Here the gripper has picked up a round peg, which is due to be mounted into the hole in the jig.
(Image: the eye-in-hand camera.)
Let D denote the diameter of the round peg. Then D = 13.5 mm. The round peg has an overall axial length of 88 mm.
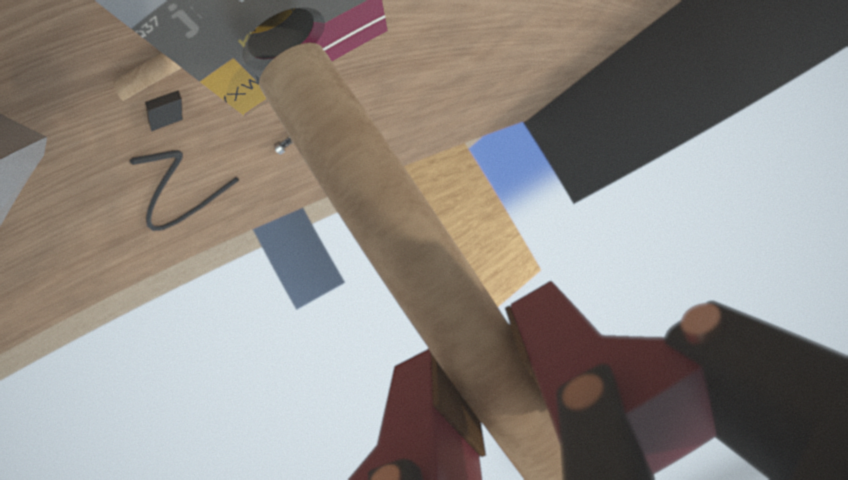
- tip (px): [292, 69]
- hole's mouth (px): [284, 40]
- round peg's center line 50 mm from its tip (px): [446, 303]
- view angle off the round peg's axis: 60 deg
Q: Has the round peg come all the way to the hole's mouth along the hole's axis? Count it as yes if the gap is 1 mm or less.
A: no
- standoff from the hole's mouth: 7.1 mm
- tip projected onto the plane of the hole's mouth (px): [277, 42]
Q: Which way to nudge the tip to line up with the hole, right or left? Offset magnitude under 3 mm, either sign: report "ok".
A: ok
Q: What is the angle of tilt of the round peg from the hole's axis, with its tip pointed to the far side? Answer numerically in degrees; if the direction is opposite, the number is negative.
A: -1
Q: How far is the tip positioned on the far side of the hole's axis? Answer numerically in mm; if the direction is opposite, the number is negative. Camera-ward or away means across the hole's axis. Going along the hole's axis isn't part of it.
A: -0.5
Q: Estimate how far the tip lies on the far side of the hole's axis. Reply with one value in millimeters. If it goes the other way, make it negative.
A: -0.5
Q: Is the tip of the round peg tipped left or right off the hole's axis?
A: left
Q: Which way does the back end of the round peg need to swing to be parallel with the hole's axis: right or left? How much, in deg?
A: left, 3 deg
